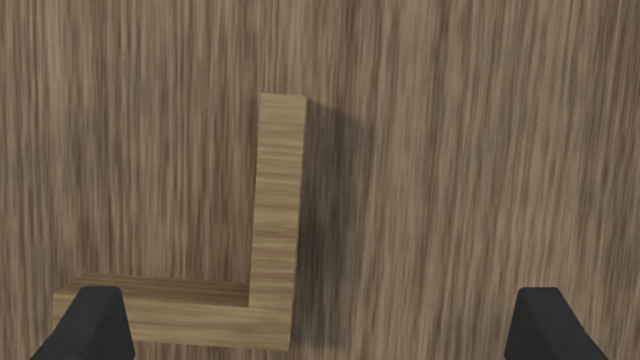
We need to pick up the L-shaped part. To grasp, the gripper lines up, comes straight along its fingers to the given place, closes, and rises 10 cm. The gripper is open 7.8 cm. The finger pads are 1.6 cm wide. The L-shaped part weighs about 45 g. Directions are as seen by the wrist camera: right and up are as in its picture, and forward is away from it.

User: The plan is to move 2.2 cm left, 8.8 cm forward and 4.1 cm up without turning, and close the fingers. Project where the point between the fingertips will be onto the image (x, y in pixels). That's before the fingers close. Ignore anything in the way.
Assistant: (260, 148)

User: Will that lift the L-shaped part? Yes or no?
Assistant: Yes

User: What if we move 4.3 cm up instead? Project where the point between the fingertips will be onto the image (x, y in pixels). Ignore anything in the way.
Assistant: (319, 111)

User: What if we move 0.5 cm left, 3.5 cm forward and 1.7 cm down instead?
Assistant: (300, 348)
